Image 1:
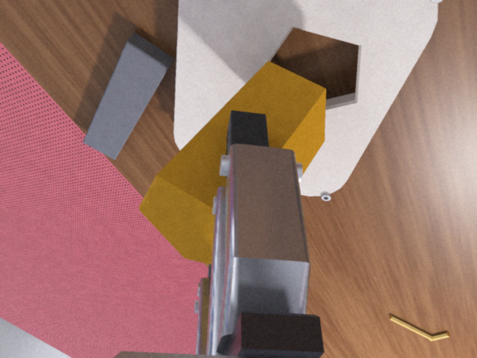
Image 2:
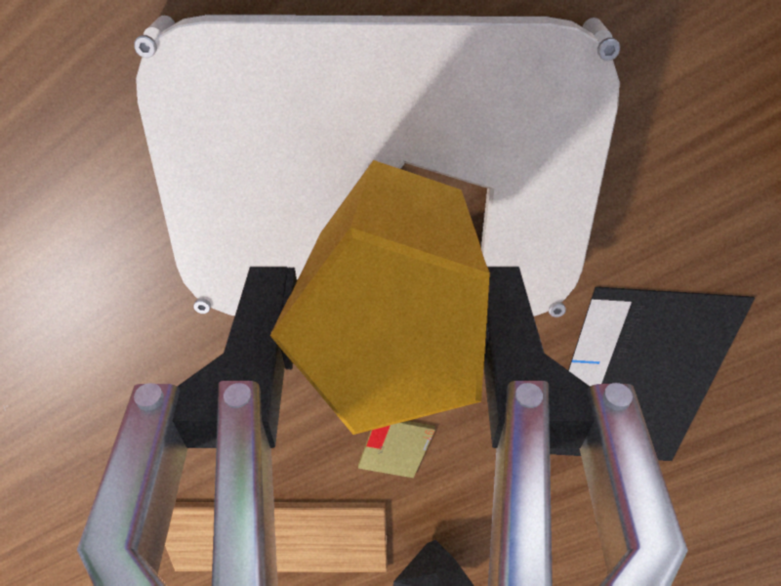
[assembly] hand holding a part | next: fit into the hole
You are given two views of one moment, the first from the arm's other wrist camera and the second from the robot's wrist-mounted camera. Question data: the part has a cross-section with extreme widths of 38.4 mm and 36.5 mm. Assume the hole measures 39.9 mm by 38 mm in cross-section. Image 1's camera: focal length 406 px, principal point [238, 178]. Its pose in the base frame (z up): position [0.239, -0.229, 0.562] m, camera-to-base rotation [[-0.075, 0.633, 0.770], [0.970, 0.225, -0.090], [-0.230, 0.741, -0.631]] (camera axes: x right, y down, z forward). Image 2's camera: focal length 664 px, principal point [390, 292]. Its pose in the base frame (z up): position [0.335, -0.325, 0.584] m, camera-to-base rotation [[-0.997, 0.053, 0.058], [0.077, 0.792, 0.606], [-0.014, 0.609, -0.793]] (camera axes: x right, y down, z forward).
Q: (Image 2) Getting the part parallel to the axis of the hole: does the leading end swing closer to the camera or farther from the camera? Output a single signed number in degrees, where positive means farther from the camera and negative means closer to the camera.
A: -17

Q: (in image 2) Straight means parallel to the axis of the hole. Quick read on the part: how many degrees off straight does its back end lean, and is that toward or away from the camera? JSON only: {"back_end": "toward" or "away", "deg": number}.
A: {"back_end": "toward", "deg": 17}

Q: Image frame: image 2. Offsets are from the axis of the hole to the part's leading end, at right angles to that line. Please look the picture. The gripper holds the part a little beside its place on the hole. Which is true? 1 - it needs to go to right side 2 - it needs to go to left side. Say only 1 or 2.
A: 1

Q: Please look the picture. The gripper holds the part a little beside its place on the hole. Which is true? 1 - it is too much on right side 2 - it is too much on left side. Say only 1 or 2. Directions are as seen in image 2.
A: 2

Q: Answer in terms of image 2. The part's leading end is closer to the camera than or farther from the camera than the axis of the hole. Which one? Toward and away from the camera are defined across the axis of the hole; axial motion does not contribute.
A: closer

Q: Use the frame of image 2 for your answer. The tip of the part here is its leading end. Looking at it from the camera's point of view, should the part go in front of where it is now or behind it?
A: behind
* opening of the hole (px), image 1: [312, 75]
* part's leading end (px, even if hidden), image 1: [287, 106]
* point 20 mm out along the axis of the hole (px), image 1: [306, 107]
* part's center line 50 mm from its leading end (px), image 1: [220, 189]
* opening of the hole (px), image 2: [426, 228]
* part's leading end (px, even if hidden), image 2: [397, 232]
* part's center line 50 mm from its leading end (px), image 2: [391, 300]
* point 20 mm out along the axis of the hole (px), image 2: [429, 269]
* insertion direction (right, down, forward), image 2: [0.01, -0.61, 0.79]
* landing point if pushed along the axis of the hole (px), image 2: [397, 209]
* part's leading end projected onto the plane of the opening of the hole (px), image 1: [291, 88]

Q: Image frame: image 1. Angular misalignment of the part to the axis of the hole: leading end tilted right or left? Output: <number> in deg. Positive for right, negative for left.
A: +17

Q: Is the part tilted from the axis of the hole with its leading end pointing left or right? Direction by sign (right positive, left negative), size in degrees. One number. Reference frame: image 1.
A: +17
